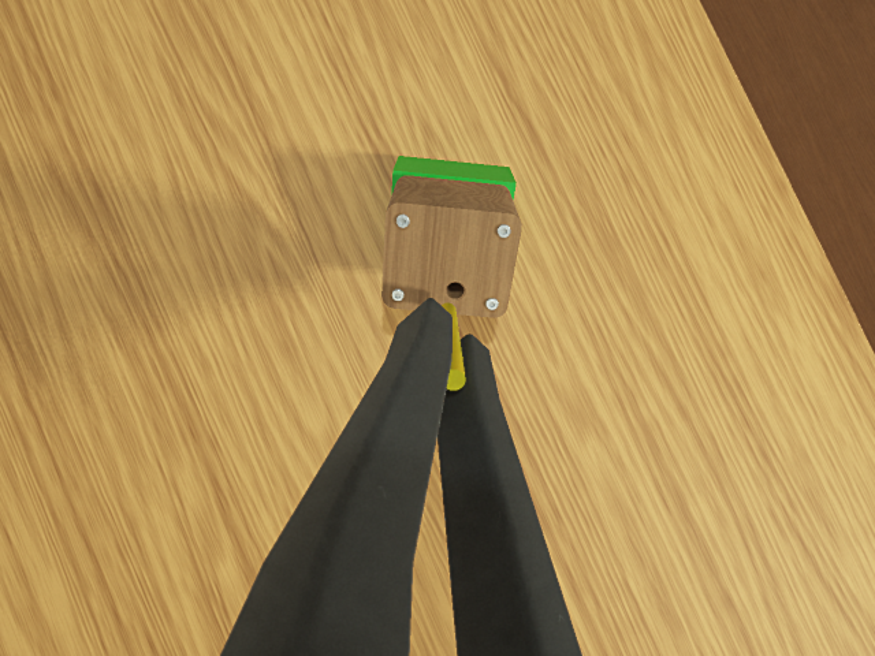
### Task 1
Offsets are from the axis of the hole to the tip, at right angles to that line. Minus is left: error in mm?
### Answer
-2.5 mm
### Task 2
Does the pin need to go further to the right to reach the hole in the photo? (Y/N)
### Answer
Y
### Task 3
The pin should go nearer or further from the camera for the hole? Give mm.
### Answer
Nearer, 2.4 mm.
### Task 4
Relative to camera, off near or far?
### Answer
Far
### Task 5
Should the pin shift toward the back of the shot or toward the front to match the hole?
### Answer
Toward the front
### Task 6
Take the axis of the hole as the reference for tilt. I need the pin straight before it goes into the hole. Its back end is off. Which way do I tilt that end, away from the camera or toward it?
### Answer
Away from the camera.
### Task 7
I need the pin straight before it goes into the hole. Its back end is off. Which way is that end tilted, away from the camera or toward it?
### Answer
Toward the camera.
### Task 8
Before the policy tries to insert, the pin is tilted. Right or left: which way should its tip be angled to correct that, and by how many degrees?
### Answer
Right, 2 degrees
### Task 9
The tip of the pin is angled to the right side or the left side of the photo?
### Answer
It is angled to the left side.
